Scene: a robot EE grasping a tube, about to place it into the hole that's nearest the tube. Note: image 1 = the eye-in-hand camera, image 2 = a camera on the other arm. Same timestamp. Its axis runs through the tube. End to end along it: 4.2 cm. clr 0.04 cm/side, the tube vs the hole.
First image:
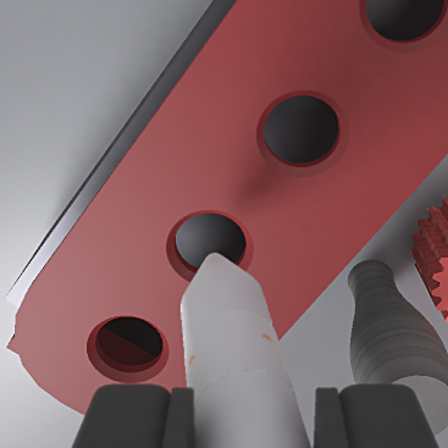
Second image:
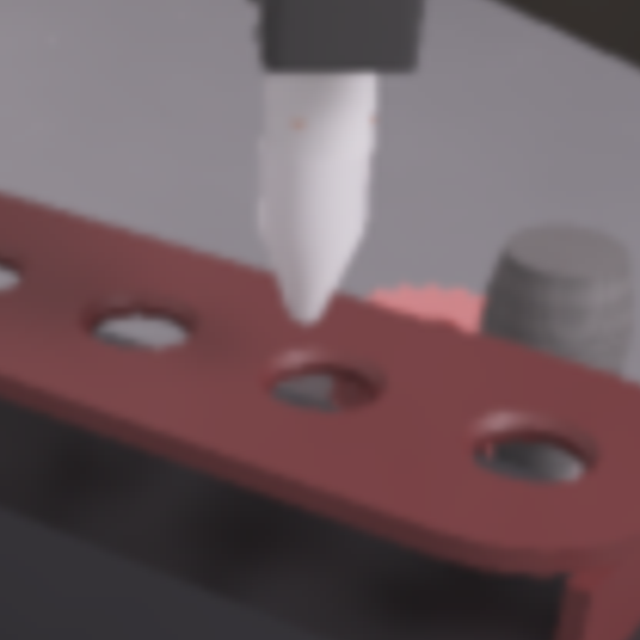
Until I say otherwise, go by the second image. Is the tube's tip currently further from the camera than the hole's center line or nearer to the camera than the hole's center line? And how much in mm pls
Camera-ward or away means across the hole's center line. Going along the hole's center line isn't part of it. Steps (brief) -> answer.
The second image: tip at x=304, y=317, hole at x=323, y=379
The first image: tip at x=214, y=260, hole at x=209, y=249
Let g be the gap along the axis, d the offset away from the second image's camera, and s the offset to the right in the second image
s ≈ -2.9 mm
In the second image it looks 7.4 mm out along the axis: 0.88 g + 0.48 d = 7.4
In the first image it looks 1.0 mm across the axis (right is positive): 1.0 d - 0.02 s = 1.0
Solving: g = 7.9 mm, d = 0.9 mm
So: further, 0.9 mm

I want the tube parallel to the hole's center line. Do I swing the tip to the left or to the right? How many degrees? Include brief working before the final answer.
Tip at x=304, y=317
20 mm back along its center line: x=315, y=156
If it were straight, that would be at x=316, y=165
The difference has a component of 2.0 px to the left
At about 8.47 px/mm, that's 2.0 / 8.47 = 0.2 mm
Its back end leans asin(0.2 / 20) = 1° that way, so its tip points to the right
So: left, 1°

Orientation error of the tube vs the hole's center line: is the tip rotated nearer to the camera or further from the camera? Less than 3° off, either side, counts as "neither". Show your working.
If it were straight, the tube would be seen about 63° from end-on
It's seen about 73° from end-on
Its back end leans 73 - 63 = 10° further from the camera, so its tip points nearer to the camera
So: nearer
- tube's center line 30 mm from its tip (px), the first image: x=242, y=404
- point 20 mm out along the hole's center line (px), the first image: x=201, y=322
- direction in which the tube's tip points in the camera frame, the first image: [-0.17, -0.29, 0.94]
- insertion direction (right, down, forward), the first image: [0.00, -0.29, 0.96]
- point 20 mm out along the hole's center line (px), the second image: x=335, y=232
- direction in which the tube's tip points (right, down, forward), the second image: [0.00, 0.90, 0.44]
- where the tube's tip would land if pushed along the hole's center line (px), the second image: x=300, y=374
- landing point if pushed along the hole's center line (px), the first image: x=216, y=236
